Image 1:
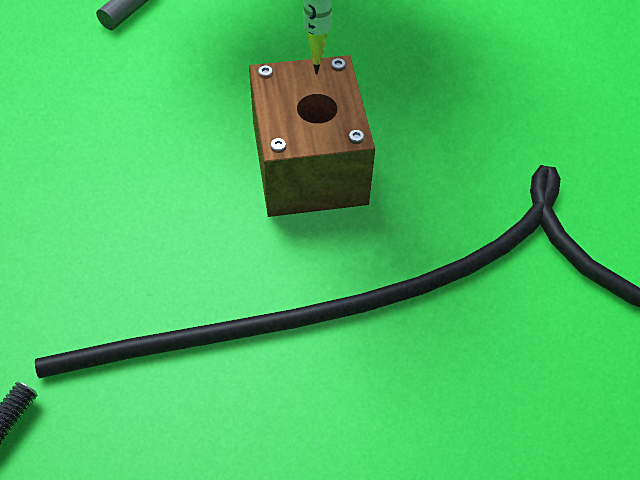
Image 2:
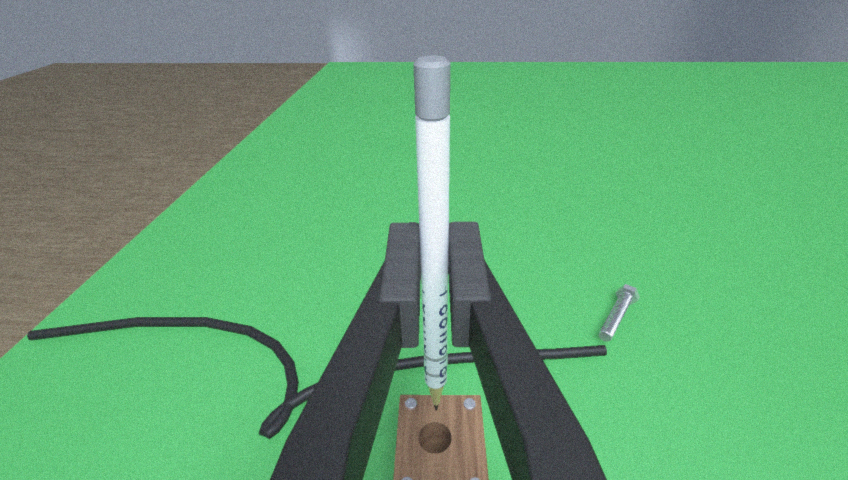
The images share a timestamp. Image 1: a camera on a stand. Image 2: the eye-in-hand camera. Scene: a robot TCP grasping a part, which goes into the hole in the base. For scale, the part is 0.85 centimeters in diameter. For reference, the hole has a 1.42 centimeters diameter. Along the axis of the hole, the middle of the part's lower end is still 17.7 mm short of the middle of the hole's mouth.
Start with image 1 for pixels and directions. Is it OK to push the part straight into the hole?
Yes. It's lined up and straight, so push it straight in.

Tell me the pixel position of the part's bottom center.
(316,73)

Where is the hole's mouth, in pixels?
(317,108)

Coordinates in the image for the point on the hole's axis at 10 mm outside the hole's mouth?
(317,87)

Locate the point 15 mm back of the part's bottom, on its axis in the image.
(317,37)

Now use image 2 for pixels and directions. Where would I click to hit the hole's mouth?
(435,437)

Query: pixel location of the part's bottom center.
(436,409)

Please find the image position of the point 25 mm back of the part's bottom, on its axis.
(435,369)

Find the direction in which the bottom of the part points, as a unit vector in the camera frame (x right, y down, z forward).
[0.02, 0.82, 0.57]

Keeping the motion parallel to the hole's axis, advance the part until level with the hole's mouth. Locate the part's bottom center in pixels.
(436,434)

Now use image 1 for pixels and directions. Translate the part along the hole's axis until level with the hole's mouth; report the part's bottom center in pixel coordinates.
(315,111)
